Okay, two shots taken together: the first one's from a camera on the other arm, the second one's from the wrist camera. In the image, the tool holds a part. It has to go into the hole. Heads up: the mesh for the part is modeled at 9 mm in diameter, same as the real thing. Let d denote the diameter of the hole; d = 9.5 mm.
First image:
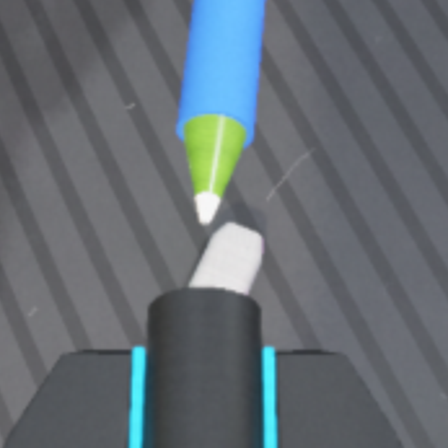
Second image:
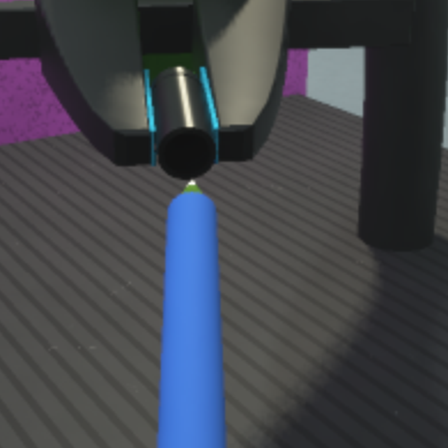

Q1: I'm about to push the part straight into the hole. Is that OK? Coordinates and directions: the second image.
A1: No. Tilt the part's rear end 4 degrees to the right and 4 degrees away from the viewer, pivoting on its leading end. Then slide it straight in.
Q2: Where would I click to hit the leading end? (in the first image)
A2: [205, 222]
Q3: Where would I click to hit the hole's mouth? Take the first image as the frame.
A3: [204, 313]
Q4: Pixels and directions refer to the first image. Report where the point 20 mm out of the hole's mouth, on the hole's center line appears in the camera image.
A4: [206, 159]
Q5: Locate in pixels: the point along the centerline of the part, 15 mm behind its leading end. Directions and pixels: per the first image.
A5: [217, 111]
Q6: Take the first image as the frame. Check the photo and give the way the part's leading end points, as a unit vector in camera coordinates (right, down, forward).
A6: [-0.09, 0.82, -0.57]
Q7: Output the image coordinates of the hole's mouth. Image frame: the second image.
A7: [186, 153]
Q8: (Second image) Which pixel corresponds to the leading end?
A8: [192, 183]
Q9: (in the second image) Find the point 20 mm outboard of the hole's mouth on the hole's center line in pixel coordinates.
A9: [195, 207]
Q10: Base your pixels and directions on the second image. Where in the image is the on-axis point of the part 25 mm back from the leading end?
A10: [192, 251]
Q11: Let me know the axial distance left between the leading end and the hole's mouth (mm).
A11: 11.4
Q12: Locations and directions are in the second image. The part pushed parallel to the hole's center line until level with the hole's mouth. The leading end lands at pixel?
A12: [187, 153]
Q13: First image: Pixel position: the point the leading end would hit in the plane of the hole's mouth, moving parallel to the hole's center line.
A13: [204, 313]
